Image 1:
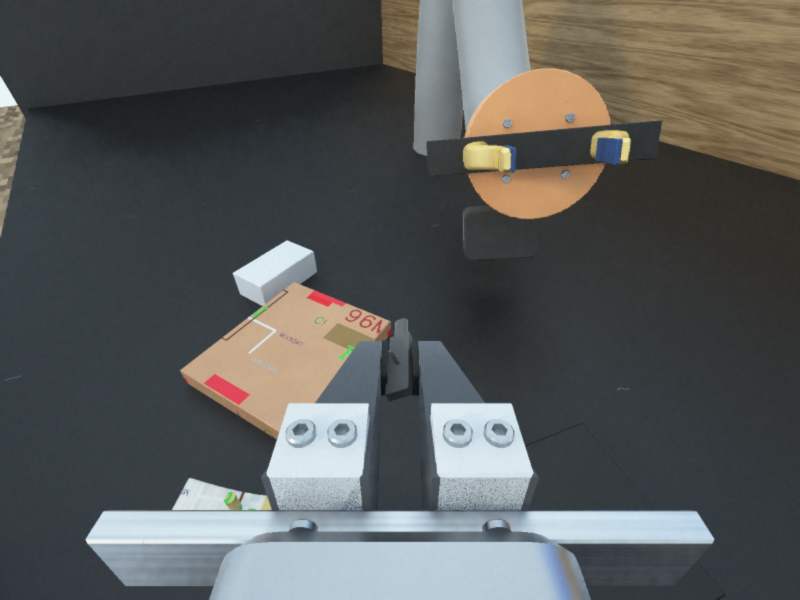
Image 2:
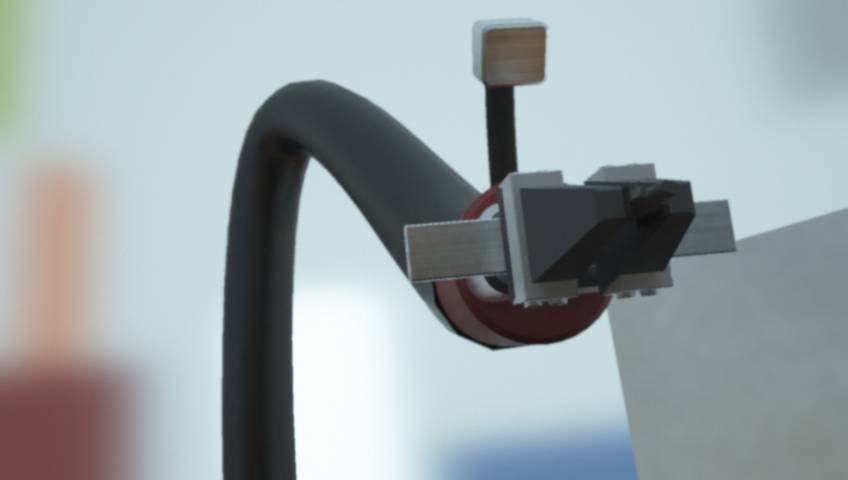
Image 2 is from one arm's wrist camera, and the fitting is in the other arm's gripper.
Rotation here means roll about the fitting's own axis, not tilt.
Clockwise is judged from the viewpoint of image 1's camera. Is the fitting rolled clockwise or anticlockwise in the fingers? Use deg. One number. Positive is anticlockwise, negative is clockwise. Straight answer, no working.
+23.8
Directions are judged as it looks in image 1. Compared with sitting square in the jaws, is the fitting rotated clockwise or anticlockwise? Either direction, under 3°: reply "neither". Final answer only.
anticlockwise
